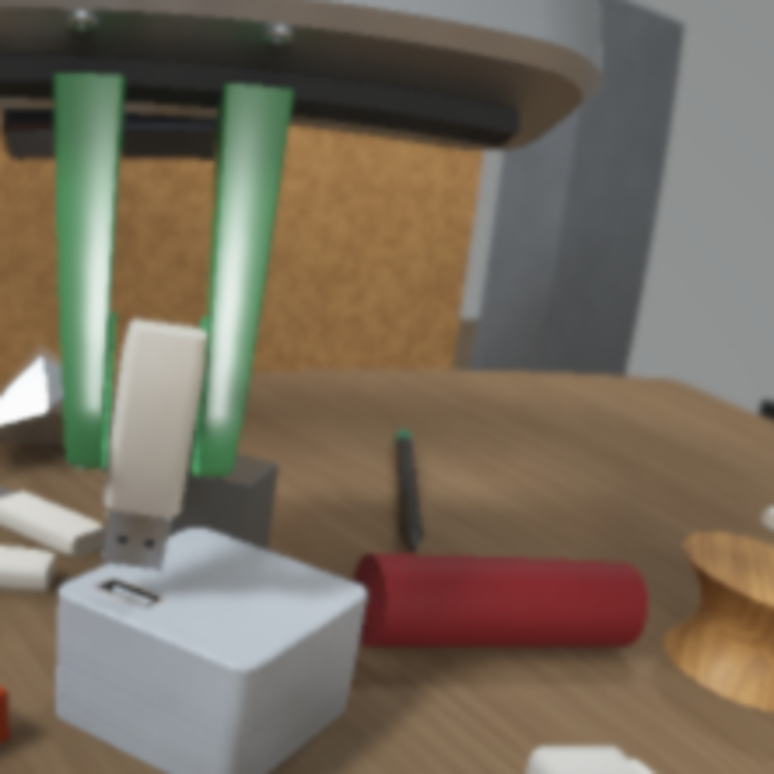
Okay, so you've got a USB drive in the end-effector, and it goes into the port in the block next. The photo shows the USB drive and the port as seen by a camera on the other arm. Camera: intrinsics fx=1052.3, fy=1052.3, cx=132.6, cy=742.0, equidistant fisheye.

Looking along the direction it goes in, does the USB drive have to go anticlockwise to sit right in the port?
No
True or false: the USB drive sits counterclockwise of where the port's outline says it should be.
True.
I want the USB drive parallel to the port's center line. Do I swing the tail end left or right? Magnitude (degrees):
left, 4 degrees
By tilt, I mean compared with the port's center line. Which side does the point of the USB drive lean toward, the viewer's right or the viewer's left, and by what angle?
The viewer's left, 4°
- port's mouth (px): (129, 592)
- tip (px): (132, 562)
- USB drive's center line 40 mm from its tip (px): (162, 368)
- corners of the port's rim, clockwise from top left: (96, 586), (113, 579), (162, 598), (146, 606)
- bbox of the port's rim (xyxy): [96, 579, 162, 606]
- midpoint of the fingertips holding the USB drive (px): (149, 472)
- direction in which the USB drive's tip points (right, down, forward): [-0.14, 0.79, 0.59]
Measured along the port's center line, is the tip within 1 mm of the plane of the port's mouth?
no
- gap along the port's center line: 6.6 mm
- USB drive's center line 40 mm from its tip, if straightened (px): (145, 364)
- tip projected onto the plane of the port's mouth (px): (130, 592)
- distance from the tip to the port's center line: 0.1 mm
